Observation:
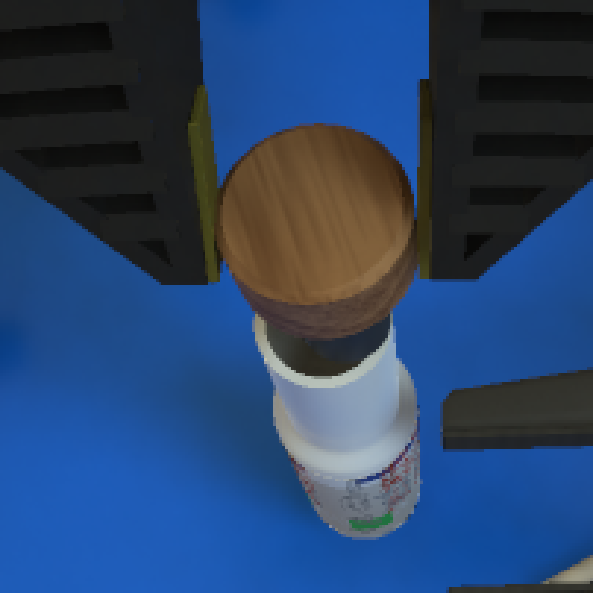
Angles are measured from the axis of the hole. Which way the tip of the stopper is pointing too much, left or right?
It points too much to the right.
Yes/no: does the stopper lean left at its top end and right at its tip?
yes
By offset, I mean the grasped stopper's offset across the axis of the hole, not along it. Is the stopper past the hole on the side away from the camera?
No
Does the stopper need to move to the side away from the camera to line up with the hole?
Yes
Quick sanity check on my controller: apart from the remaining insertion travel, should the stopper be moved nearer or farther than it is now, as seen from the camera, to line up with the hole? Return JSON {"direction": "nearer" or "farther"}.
{"direction": "farther"}
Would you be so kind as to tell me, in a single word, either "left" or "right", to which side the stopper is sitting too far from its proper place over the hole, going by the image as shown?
right
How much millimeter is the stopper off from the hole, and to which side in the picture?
2.8 mm to the right
